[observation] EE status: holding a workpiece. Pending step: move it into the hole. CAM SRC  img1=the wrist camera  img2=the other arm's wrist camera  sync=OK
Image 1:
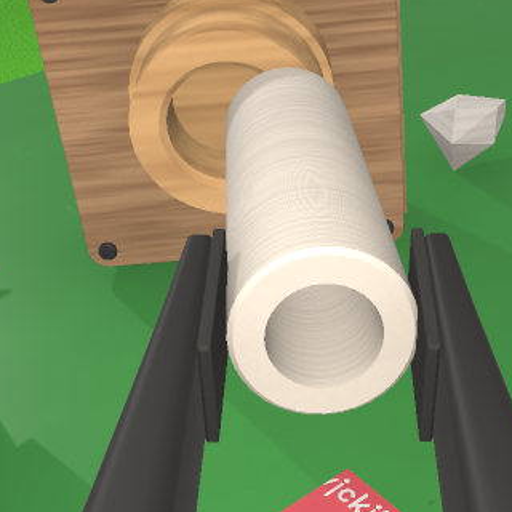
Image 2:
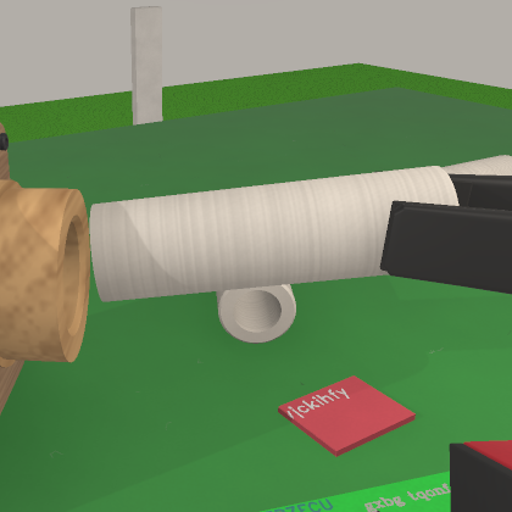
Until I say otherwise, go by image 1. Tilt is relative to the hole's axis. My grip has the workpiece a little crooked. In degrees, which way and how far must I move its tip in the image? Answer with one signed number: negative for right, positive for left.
-2°
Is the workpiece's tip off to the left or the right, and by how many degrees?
The left, 2°
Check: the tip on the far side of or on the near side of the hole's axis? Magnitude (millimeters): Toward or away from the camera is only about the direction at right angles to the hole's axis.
near side, 2.6 mm
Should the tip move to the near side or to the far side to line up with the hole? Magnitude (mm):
far side, 2.6 mm
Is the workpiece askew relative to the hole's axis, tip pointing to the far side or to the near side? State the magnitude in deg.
far side, 7°
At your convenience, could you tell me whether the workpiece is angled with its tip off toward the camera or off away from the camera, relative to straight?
Away
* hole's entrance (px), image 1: (229, 127)
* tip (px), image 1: (287, 127)
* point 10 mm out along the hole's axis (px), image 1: (227, 147)
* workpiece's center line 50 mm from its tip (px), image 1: (303, 219)
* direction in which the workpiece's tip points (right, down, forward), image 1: [-0.09, -0.43, 0.90]
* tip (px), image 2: (99, 252)
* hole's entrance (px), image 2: (75, 275)
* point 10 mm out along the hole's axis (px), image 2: (113, 276)
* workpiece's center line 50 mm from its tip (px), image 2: (285, 233)
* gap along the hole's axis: 4.1 mm
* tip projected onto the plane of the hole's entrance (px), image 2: (84, 252)
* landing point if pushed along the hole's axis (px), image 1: (287, 119)
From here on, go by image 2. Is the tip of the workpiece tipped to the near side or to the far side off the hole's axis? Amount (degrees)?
0°
